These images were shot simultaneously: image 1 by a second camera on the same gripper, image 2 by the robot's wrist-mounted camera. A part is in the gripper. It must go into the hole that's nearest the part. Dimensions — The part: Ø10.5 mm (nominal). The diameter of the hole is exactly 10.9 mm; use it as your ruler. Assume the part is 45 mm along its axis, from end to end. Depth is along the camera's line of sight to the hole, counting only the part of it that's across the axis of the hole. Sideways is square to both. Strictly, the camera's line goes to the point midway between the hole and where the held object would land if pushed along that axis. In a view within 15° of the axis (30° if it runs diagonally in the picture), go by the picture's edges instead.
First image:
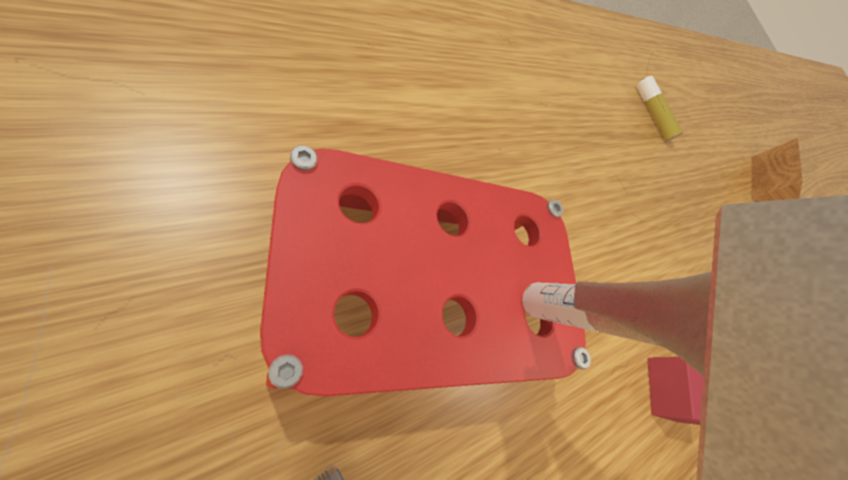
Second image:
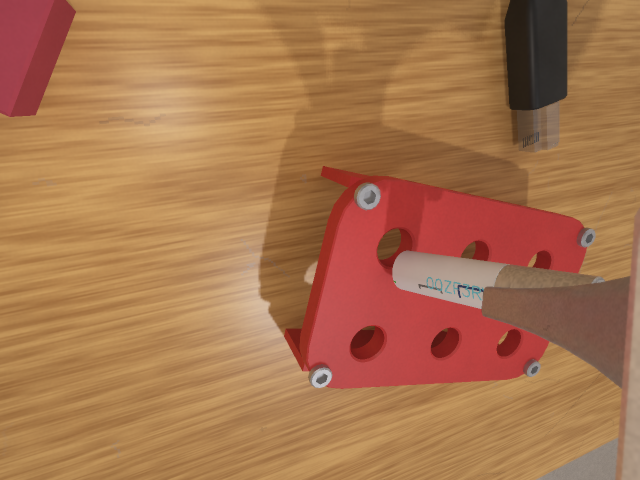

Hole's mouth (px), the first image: (541, 317)
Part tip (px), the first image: (537, 300)
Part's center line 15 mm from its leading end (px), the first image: (569, 304)
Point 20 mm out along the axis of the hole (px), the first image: (596, 307)
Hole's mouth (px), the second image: (396, 248)
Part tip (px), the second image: (404, 269)
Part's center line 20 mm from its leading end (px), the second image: (473, 282)
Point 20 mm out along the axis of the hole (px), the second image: (445, 278)
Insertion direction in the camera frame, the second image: [-0.36, -0.31, 0.88]
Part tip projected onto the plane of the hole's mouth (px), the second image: (399, 266)
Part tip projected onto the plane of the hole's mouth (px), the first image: (531, 301)

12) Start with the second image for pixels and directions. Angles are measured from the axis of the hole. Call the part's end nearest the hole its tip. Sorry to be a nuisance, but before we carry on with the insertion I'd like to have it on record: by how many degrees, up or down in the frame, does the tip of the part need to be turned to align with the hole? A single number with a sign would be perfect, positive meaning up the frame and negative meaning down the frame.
+18°

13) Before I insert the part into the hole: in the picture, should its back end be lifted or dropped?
Dropped

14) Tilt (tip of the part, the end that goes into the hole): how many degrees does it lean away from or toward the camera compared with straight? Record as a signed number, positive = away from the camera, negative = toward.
-6°

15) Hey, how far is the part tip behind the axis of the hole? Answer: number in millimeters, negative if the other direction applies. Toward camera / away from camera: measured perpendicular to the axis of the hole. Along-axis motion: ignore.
4.3

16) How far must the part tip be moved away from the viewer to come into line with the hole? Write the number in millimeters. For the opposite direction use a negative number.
-4.3

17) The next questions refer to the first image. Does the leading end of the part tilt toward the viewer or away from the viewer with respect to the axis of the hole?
Away

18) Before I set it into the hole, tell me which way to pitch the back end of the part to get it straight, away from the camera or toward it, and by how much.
Away from the camera by 15°
